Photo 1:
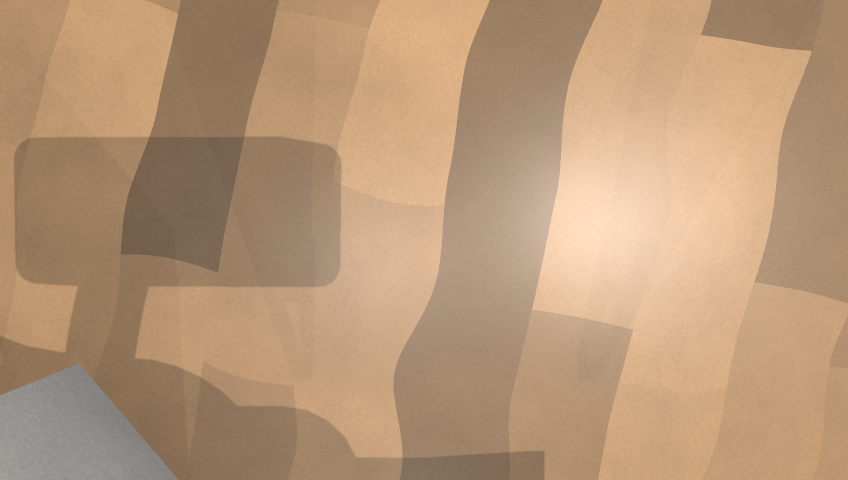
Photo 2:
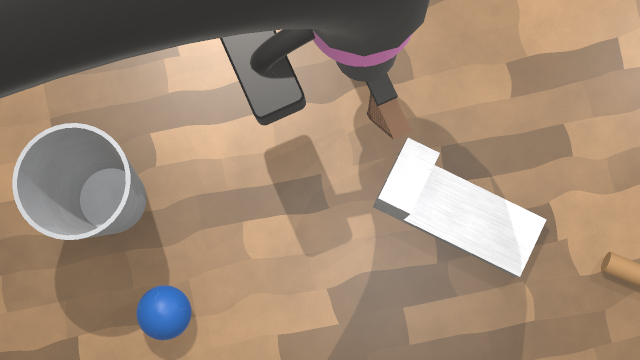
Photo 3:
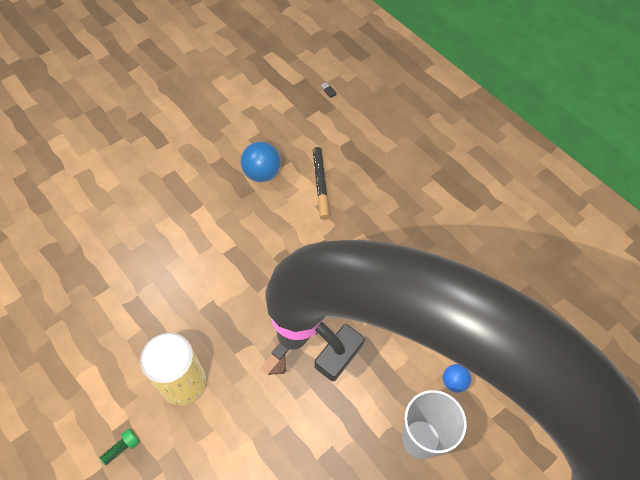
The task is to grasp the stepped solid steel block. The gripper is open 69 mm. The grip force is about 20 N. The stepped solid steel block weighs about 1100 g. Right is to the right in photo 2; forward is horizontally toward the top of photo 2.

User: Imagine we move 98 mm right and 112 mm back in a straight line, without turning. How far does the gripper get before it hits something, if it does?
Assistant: About 16 mm
